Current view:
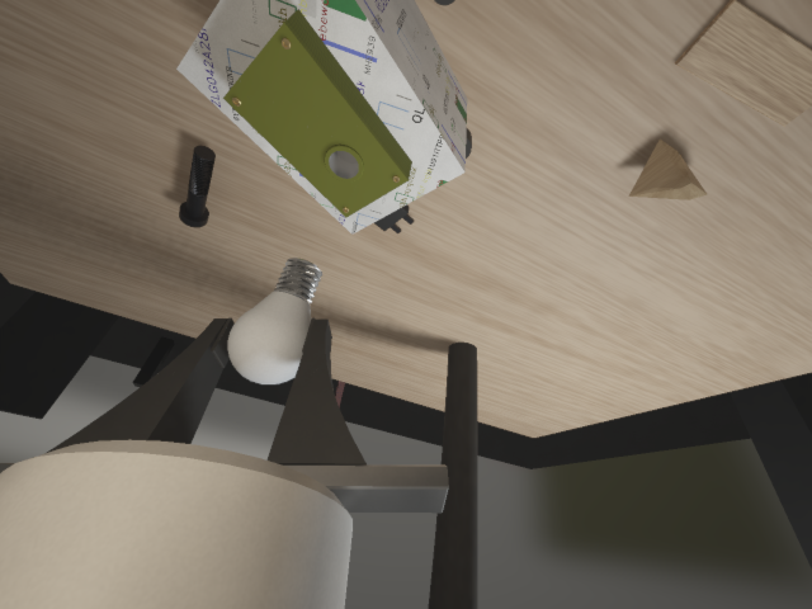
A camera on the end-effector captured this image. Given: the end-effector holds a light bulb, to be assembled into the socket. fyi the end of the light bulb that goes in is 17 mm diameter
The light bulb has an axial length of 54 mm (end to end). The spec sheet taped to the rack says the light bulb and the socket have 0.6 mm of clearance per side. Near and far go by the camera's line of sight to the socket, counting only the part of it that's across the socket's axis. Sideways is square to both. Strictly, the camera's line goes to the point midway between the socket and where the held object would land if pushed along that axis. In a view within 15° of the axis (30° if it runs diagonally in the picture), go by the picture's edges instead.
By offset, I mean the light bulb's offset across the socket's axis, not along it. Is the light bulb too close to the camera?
Yes.

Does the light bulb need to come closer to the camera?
No.

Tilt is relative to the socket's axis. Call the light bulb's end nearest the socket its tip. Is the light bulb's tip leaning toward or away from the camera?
It's leaning toward the camera.

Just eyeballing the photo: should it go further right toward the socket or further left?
It should go further left.
